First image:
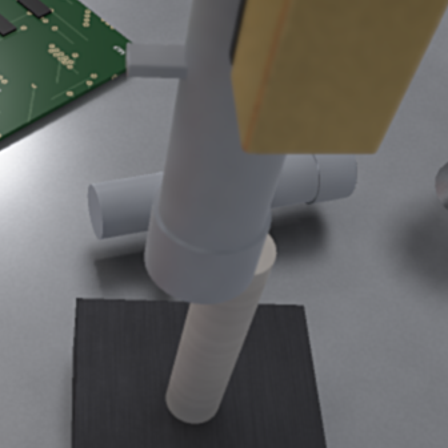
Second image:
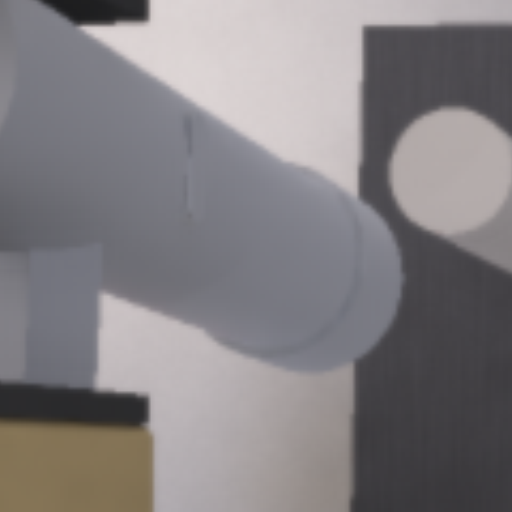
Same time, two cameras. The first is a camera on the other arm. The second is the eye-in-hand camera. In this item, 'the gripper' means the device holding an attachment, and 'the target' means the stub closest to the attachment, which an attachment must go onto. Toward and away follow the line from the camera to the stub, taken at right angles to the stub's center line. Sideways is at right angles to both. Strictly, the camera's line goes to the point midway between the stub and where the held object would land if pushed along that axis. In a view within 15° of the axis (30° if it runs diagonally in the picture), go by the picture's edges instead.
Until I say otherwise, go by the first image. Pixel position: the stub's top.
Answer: (241, 248)

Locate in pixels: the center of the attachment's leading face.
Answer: (199, 262)

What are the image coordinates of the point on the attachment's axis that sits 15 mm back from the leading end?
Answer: (217, 184)

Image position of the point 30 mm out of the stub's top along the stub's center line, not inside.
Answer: (288, 100)

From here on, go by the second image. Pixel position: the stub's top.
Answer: (451, 171)

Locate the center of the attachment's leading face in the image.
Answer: (313, 280)

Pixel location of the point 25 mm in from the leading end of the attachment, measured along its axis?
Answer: (200, 224)

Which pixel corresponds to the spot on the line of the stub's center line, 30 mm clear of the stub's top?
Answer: (345, 102)

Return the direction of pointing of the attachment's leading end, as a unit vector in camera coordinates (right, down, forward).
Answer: [0.19, 0.07, 0.98]

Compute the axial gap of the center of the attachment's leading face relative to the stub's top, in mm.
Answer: 9.8 mm

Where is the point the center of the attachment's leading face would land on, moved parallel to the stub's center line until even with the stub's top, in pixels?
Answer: (349, 293)

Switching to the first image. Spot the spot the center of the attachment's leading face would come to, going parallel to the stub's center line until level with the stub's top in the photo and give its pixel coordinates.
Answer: (188, 302)

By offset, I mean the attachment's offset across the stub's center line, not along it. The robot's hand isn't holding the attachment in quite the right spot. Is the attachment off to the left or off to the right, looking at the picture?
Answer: It's off to the left.

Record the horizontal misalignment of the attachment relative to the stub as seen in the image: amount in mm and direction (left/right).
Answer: 5.3 mm left

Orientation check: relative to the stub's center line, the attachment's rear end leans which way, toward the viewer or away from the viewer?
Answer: Away

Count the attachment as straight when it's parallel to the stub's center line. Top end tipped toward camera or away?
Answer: away

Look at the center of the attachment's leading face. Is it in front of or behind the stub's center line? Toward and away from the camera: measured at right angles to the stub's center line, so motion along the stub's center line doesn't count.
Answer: In front

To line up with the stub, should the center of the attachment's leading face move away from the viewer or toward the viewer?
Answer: Away

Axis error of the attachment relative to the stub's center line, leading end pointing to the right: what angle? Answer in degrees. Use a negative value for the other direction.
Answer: +1

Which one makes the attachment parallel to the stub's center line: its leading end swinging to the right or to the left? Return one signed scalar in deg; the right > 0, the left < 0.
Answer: -1

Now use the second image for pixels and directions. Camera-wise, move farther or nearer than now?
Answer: Nearer

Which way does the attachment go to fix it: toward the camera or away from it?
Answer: Toward the camera, 3.6 mm.
